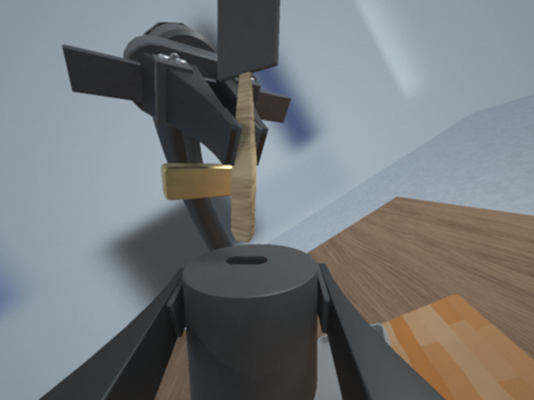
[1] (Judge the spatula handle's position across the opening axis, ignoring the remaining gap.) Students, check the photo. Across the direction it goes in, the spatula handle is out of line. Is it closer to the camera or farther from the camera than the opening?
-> Farther
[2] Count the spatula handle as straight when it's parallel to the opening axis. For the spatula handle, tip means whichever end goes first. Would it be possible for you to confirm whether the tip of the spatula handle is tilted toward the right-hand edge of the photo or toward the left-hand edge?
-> It is tilted toward the left-hand edge.
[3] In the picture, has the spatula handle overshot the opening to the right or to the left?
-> It has overshot to the left.
